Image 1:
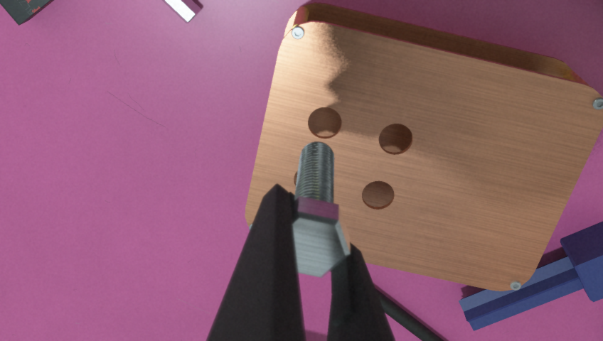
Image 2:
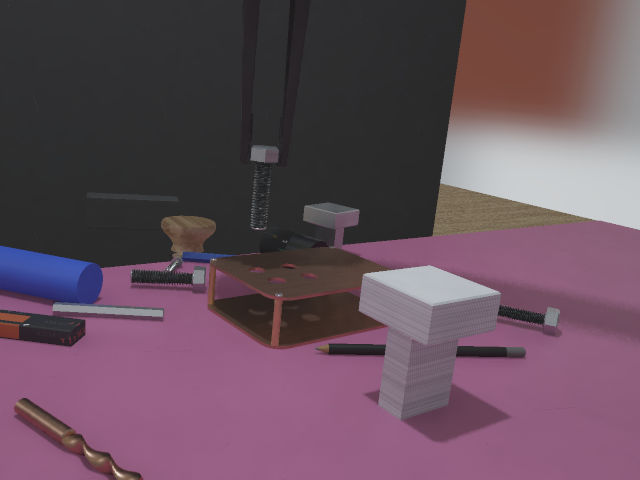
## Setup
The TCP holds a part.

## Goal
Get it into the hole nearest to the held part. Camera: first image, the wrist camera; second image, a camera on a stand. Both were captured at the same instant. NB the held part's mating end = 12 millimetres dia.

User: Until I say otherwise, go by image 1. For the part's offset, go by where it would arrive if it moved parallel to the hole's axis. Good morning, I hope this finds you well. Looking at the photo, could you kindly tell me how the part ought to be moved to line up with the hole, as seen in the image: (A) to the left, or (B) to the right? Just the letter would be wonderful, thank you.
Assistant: B

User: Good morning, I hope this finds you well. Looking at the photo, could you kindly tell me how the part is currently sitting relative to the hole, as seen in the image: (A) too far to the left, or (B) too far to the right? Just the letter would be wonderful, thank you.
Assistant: A
